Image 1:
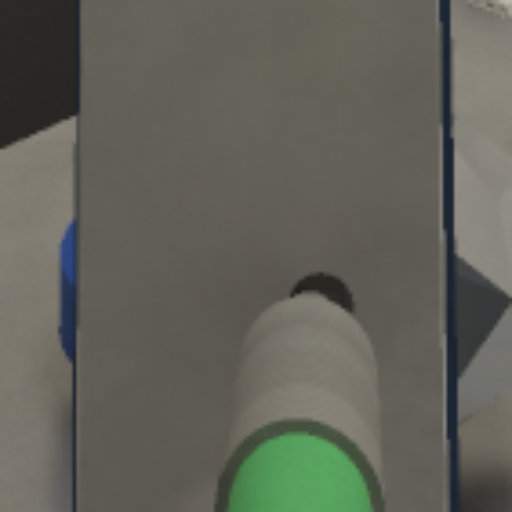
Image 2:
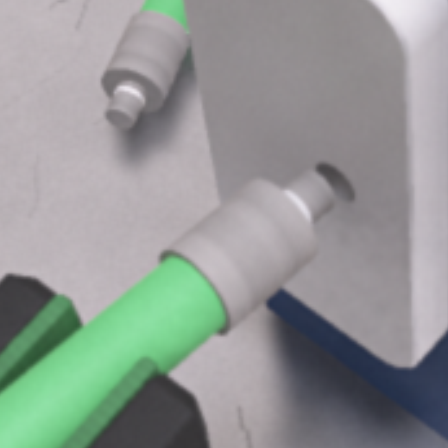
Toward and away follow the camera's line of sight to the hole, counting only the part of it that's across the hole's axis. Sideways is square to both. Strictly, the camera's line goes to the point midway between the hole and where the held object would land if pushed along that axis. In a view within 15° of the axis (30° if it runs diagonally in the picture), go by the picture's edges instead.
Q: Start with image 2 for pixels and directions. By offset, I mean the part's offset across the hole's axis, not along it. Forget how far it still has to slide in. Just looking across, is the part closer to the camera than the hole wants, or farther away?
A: farther away
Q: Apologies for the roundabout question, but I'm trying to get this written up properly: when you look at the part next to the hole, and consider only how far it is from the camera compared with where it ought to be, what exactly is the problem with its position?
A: It's too far from the camera
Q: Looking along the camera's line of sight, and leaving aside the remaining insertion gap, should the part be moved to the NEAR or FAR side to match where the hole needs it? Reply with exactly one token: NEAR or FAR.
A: NEAR
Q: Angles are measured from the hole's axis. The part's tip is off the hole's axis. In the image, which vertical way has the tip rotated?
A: Down
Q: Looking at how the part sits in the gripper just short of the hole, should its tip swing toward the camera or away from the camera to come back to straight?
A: Its tip should swing 2.9° toward the camera.
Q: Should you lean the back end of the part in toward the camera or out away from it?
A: away
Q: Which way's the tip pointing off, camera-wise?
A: Away from the camera.
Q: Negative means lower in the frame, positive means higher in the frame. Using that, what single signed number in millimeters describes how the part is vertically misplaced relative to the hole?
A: +0.9 mm
